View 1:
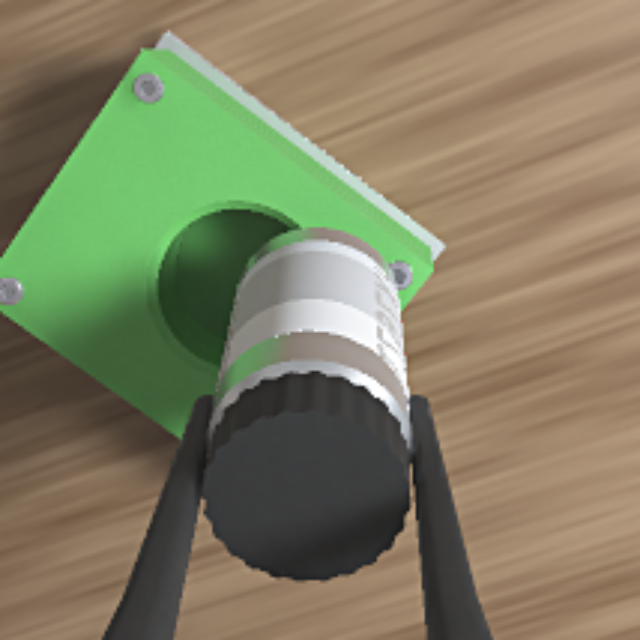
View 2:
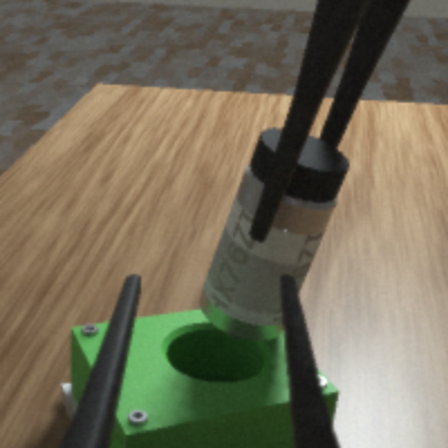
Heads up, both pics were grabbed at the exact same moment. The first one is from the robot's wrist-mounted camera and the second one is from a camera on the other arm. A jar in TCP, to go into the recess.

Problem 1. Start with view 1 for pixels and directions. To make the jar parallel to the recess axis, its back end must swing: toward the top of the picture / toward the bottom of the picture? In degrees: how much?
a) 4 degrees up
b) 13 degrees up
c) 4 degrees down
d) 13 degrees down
b
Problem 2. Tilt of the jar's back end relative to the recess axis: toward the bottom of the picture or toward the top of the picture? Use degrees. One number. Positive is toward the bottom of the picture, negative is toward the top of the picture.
13
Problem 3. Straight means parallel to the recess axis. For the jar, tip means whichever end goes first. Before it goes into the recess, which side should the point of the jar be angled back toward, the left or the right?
It should be angled back toward the right.
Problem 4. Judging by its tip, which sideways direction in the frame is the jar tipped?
Left
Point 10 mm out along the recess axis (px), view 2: (218, 327)
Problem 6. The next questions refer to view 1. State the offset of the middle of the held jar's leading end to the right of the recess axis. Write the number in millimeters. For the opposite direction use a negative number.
18.0
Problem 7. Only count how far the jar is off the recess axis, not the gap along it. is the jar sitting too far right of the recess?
yes
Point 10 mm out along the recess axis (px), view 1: (231, 303)
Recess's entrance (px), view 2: (216, 350)
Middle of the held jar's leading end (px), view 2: (240, 316)
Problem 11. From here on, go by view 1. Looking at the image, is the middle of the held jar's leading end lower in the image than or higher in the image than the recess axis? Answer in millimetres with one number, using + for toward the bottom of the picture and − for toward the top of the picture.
-0.2
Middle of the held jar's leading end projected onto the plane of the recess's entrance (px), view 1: (320, 292)
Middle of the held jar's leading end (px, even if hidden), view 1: (318, 298)
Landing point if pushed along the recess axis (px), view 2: (238, 330)
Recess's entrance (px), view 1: (238, 292)
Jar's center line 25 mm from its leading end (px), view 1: (314, 354)
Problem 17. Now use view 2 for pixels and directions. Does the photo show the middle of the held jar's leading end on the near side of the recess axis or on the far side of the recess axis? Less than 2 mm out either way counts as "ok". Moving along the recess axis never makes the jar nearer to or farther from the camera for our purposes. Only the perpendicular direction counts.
Far side
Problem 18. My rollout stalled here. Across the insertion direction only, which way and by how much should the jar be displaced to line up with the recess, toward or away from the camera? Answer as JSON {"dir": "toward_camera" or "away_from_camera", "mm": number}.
{"dir": "toward_camera", "mm": 16.3}
